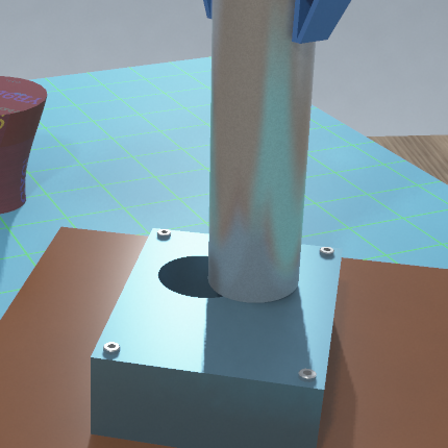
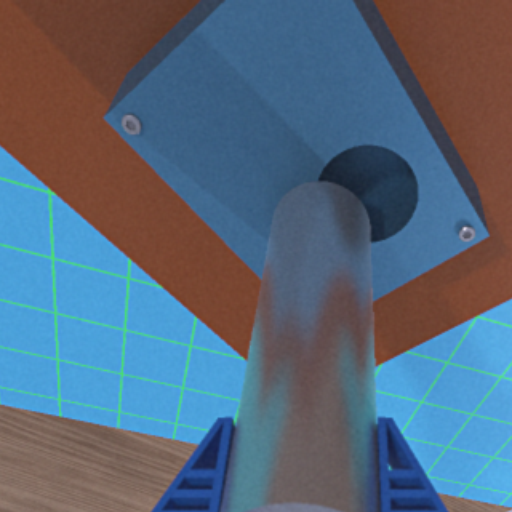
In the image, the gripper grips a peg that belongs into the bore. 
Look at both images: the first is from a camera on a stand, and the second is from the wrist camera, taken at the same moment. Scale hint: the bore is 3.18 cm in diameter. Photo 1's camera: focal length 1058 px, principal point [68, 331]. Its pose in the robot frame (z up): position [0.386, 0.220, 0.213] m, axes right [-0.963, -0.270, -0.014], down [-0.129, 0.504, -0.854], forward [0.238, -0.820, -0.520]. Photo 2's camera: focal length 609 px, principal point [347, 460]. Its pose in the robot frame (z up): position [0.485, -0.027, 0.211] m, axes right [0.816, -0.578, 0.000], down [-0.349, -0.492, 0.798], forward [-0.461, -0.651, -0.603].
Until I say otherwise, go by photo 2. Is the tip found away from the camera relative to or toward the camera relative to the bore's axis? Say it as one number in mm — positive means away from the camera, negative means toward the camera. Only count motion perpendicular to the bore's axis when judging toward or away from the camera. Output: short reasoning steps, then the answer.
Photo 2: tip at [321, 230], bore at [366, 197]
Photo 1: tip at [253, 278], bore at [202, 276]
Let g be the gap along the axis, d the offset away from photo 2's camera, and s the offset to the right in photo 2
s ≈ -14.3 mm
In photo 2 it looks 8.9 mm out along the axis: 0.49 g + 0.87 d + 0.06 s = 8.9
In photo 1 it looks 0.0 mm out along the axis: 0.88 g + 0.34 d + 0.33 s = 0.0
Solving: g = 1.3 mm, d = 10.5 mm
So: 10.5

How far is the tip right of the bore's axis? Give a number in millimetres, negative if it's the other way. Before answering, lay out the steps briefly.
Tip at [321, 230], bore at [366, 197]
Gap along the axis ≈ 1.2 mm
Pushed straight in, it lands at [321, 228]
Its miss has a component of 45.3 px left
Scale that way ≈ 3.17 px/mm
Offset = 45.3 / 3.17 = 14.3 mm
So: -14.3

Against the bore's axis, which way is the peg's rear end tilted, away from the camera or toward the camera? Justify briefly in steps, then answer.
Tip at [321, 230]
50 mm back along its center line: [314, 325]
If it were straight, that would be at [316, 335]
The difference has a component of 9.7 px toward the camera
At about 2.88 px/mm, that's 9.7 / 2.88 = 3.4 mm
Its rear end leans asin(3.4 / 50) = 4° that way, so its tip points away from the camera
So: Toward

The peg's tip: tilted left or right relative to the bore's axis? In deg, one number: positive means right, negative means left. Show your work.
Tip at [321, 230]
50 mm back along its center line: [314, 325]
If it were straight, that would be at [316, 335]
The difference has a component of 1.6 px left
At about 3.72 px/mm, that's 1.6 / 3.72 = 0.4 mm
Its rear end leans asin(0.4 / 50) = 0° that way
So: 0

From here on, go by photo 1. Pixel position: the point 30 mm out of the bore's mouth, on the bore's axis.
[207, 198]

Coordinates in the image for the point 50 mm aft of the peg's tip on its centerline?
[258, 147]

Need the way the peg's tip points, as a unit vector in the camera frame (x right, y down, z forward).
[0.06, 0.83, 0.56]

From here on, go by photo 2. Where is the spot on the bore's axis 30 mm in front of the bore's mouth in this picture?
[369, 255]

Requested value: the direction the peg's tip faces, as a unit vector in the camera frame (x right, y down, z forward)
[0.01, -0.76, 0.66]

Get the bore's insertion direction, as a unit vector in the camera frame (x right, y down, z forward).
[0.00, -0.80, 0.60]

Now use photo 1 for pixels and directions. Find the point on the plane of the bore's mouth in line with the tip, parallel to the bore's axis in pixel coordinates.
[252, 281]

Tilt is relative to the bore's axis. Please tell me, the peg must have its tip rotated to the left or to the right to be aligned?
To the left.

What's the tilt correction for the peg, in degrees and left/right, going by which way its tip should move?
2° left
